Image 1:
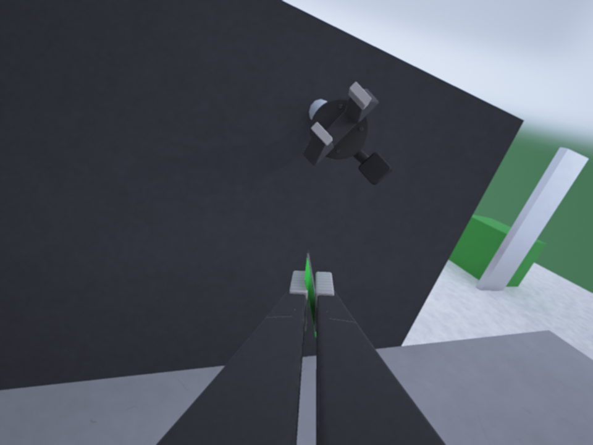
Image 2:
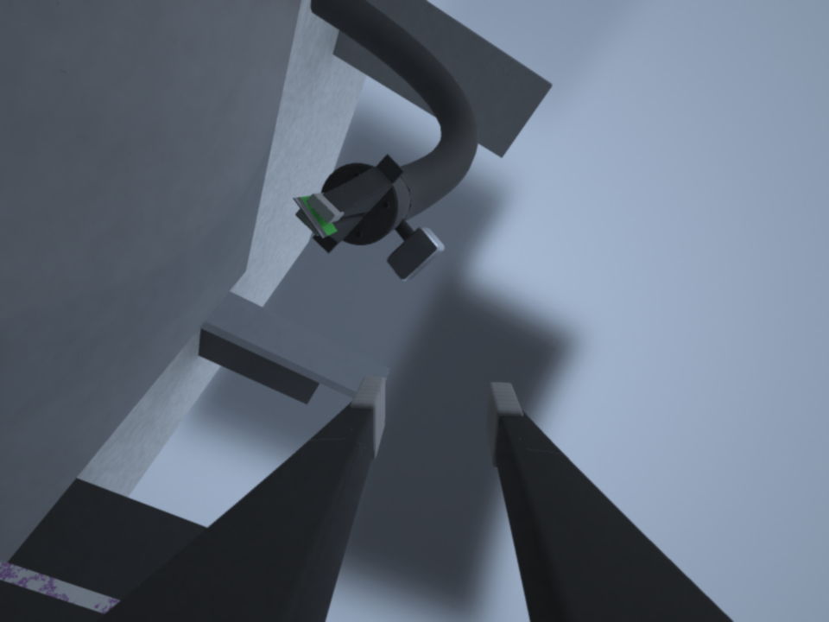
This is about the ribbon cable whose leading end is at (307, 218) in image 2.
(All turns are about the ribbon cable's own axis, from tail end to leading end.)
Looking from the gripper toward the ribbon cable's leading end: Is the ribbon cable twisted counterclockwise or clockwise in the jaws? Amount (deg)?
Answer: counterclockwise, 11.4°
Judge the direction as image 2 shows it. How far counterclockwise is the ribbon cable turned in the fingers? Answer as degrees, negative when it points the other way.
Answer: -11.4
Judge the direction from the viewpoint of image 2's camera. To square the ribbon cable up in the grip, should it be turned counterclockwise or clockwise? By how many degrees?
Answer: counterclockwise, 11.4°
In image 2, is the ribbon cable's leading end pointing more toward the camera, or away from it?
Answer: toward
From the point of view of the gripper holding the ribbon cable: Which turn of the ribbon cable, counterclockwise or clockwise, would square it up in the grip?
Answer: clockwise
